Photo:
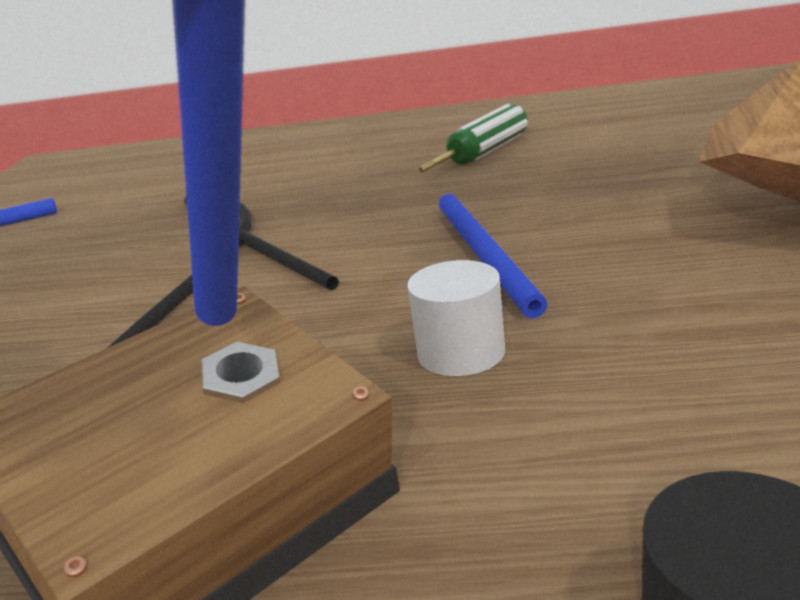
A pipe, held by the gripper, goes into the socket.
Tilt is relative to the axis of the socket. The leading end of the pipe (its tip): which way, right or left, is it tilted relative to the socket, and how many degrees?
Left, 4°

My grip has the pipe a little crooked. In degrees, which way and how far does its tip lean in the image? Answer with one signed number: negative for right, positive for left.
4°

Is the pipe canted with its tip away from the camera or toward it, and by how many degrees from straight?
Tip away from the camera, 27°

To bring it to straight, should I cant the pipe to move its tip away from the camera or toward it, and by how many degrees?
Tip toward the camera, 27°

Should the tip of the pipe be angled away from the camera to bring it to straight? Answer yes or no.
no

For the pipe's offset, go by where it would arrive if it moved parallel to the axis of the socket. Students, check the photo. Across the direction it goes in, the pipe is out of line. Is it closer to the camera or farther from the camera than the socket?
Closer

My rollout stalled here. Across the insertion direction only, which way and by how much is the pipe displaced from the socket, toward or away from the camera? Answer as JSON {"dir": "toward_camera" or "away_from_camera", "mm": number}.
{"dir": "toward_camera", "mm": 1.5}

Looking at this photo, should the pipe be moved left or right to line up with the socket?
It should be moved right.

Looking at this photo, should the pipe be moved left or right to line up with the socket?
It should be moved right.
